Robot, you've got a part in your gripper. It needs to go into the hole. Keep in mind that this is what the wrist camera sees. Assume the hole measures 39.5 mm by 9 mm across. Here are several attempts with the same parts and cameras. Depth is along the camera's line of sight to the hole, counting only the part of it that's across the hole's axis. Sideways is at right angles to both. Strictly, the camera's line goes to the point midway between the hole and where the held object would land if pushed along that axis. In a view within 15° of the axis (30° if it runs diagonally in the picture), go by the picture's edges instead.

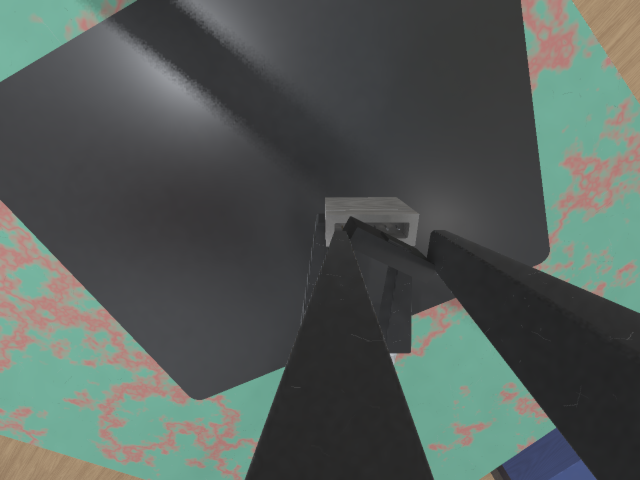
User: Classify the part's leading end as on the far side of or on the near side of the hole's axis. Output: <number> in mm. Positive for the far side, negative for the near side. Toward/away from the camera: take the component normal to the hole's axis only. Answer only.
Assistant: 2

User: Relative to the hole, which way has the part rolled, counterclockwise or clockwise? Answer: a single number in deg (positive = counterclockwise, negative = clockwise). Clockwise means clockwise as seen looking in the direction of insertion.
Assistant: -28

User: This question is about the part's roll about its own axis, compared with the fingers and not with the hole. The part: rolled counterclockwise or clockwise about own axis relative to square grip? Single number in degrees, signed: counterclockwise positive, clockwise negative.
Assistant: -28

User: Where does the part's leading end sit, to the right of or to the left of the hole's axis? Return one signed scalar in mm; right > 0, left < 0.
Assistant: 1
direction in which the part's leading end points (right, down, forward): [-0.06, -0.34, 0.94]

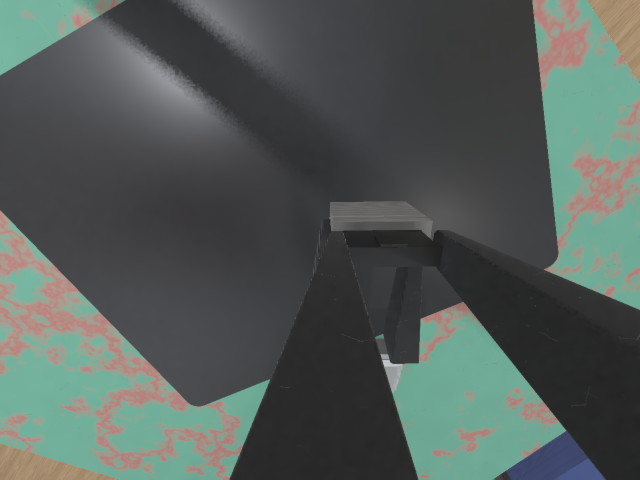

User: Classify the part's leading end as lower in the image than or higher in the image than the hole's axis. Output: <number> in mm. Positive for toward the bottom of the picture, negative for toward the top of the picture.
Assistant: 0

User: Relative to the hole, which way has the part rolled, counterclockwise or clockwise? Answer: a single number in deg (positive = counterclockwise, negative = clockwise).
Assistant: 0

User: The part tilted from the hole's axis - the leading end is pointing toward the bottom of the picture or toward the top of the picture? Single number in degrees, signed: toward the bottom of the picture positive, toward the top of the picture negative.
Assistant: 0

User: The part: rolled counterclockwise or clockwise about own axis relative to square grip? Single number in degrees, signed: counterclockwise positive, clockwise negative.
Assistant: 0

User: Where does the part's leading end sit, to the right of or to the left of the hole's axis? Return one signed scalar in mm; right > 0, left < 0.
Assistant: 0
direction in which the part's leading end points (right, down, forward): [0.00, -0.36, 0.93]

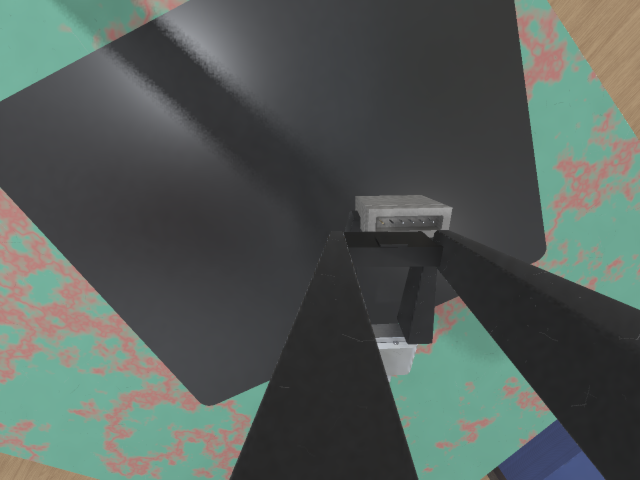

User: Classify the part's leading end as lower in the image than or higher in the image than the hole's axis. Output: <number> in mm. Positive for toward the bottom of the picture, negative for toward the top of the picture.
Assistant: 1

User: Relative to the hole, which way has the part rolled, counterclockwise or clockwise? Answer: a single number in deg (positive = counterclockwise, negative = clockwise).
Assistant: 0

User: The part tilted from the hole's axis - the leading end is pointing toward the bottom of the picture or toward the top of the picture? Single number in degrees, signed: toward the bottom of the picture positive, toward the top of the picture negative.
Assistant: -2

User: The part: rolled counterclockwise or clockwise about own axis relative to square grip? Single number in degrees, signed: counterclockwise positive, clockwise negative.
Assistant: 0

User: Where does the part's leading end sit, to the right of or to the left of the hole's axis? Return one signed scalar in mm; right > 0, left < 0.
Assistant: -22
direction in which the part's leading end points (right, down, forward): [0.00, -0.36, 0.93]

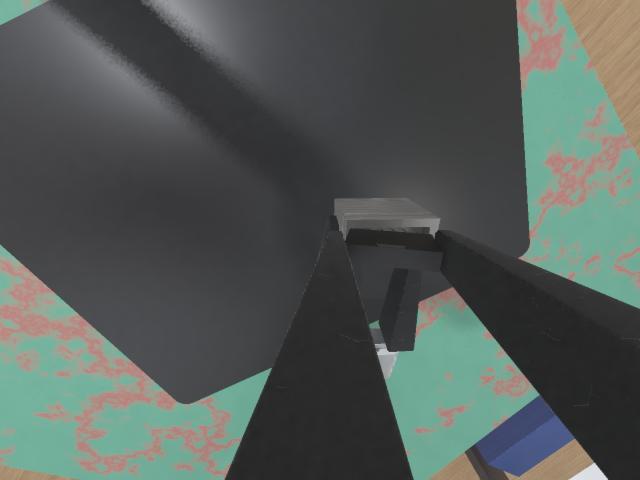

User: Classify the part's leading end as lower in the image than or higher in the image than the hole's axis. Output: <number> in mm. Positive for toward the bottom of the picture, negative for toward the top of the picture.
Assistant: -1

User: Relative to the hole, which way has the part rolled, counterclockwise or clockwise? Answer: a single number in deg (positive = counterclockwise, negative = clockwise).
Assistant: 1

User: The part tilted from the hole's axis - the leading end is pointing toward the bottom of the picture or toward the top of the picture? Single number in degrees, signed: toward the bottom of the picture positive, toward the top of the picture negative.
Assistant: 0

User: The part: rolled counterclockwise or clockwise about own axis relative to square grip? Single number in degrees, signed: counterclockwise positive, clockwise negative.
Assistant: 0

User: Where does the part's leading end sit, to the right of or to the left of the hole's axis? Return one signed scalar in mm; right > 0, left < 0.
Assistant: -4
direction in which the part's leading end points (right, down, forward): [0.24, -0.38, 0.89]

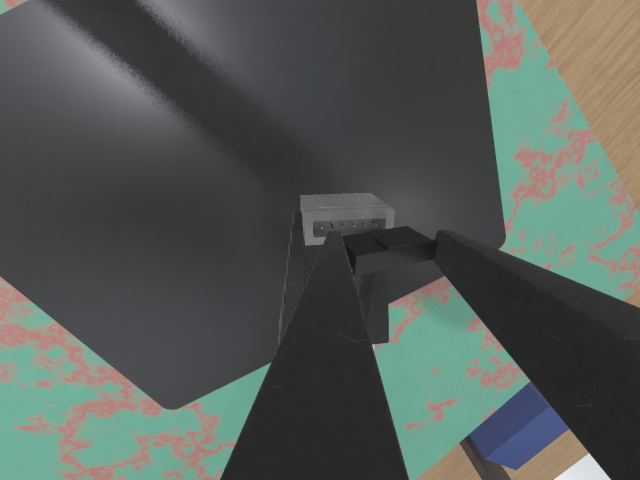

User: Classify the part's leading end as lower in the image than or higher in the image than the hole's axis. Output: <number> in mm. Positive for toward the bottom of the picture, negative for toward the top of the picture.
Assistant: 1

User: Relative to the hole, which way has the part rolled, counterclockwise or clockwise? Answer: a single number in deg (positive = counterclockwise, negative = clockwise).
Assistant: 0

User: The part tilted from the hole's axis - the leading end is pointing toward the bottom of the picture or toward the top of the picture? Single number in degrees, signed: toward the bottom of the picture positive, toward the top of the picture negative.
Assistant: -2

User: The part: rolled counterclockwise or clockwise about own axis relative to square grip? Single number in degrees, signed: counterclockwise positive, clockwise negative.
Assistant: -1

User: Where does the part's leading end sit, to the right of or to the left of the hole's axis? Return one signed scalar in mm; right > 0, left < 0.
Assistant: 8
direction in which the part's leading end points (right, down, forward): [-0.35, -0.40, 0.85]

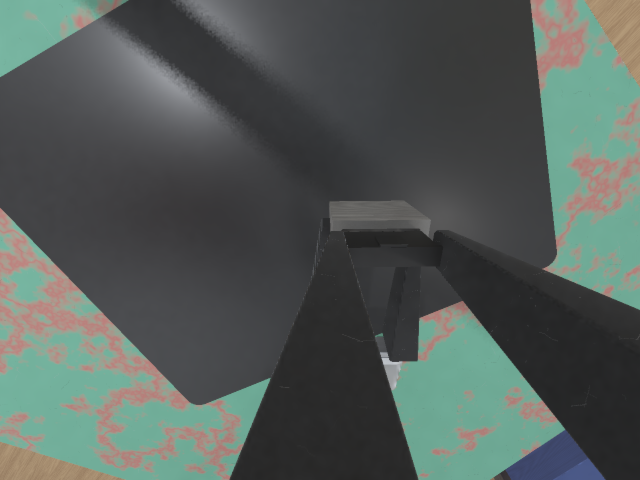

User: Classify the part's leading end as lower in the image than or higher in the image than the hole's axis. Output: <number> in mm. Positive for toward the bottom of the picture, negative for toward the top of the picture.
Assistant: 0

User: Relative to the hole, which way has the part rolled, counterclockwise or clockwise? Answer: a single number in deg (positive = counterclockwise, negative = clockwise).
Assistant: 0

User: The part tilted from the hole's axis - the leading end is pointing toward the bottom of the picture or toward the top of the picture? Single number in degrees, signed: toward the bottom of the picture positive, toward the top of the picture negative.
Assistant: 0

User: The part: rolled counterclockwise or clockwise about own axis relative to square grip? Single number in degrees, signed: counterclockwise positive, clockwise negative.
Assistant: 0

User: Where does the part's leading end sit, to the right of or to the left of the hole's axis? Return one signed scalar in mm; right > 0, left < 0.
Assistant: 0
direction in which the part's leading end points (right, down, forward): [0.00, -0.37, 0.93]
